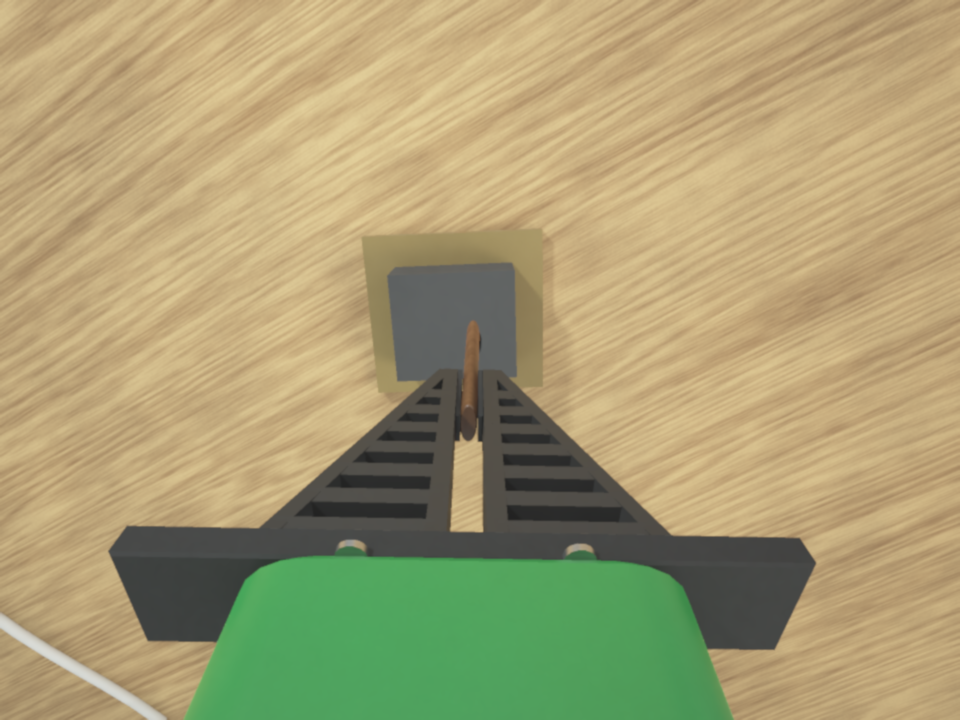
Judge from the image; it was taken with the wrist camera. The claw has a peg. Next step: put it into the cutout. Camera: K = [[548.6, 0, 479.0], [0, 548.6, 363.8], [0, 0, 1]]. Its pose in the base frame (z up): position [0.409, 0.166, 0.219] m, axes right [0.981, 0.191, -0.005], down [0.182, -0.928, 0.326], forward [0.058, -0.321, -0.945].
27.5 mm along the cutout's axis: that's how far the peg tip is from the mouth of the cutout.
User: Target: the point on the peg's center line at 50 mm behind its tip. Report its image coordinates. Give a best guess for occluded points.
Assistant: (468, 419)

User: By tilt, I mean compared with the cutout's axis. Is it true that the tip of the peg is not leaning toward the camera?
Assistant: No

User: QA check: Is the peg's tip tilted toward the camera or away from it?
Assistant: The tip is tilted 7° toward the camera.

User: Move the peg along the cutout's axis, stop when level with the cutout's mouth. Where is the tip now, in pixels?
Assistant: (474, 314)

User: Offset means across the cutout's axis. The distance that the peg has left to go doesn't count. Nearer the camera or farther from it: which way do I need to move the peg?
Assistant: Farther from it.

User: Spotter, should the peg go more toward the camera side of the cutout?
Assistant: No

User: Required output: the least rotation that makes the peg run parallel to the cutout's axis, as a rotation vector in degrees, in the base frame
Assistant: [-7, -1, 0]

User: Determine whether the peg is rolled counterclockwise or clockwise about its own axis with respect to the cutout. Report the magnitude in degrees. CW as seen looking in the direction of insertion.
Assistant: clockwise, 4 degrees

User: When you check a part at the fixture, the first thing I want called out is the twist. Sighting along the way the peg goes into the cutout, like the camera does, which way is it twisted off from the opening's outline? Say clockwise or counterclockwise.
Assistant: clockwise

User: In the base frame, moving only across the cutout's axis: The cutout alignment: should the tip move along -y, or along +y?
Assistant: -y

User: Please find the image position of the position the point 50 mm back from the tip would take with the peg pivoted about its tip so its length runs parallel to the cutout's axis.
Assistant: (469, 394)

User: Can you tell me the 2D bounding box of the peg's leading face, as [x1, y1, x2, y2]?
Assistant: [466, 320, 479, 349]

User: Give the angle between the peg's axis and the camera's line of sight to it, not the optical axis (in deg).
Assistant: 23 degrees

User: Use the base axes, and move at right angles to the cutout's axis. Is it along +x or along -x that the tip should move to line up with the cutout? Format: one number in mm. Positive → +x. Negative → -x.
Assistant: 2.3

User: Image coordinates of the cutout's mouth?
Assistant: (474, 342)
